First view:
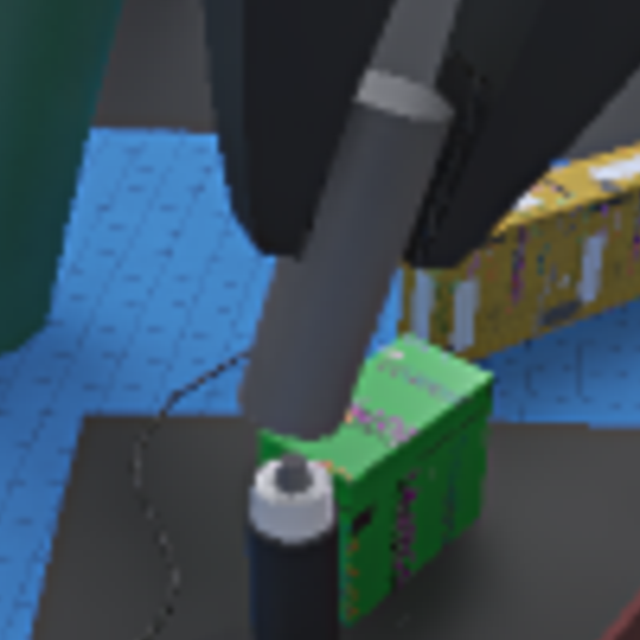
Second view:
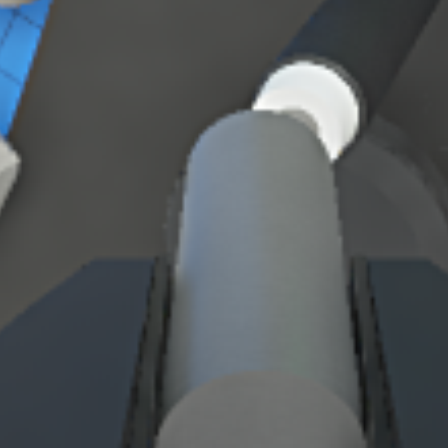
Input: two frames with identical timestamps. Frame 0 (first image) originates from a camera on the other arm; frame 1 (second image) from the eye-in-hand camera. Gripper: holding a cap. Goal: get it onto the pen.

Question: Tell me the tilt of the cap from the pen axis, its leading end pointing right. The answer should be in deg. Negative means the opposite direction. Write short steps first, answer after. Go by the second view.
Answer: Leading end at (259, 176)
50 mm back along its center line: (260, 407)
If it were straight, that would be at (106, 396)
The difference has a component of 148.9 px right
At about 10.2 px/mm, that's 148.9 / 10.2 = 14.6 mm
Its rear end leans asin(14.6 / 50) = 17° that way, so its leading end points left
Final answer: -17
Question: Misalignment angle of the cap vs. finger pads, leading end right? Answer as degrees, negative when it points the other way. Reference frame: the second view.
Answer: 0
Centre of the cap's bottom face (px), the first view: (289, 409)
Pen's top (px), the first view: (292, 459)
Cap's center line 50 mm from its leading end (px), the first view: (378, 138)
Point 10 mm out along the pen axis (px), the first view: (291, 412)
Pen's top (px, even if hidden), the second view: (284, 145)
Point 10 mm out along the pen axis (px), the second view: (263, 176)
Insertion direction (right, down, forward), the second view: [0.29, -0.45, 0.84]
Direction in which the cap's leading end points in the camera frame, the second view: [0.00, -0.47, 0.88]
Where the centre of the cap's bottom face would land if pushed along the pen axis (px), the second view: (282, 143)
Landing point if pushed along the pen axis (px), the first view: (290, 458)
